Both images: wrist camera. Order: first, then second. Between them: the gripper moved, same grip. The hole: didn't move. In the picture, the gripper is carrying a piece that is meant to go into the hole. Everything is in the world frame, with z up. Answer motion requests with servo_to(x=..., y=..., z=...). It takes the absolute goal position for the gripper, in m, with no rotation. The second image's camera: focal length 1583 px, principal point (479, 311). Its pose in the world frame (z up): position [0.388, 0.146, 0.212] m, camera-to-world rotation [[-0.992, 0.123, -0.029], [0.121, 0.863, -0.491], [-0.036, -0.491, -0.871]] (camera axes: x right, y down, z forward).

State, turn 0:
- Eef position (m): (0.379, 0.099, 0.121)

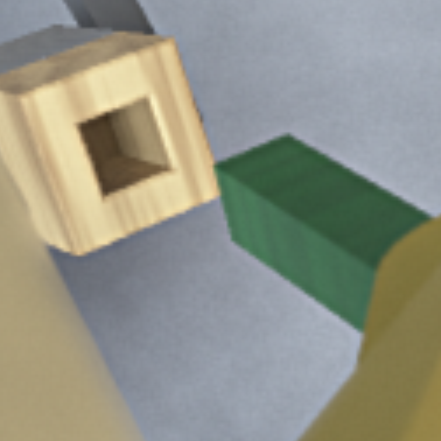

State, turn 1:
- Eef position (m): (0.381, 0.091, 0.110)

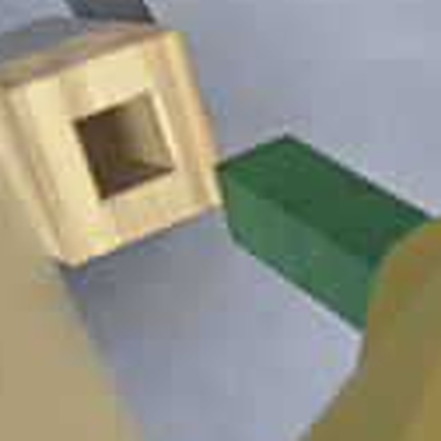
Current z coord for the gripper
0.110
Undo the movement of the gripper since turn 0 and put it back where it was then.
servo_to(x=0.379, y=0.099, z=0.121)
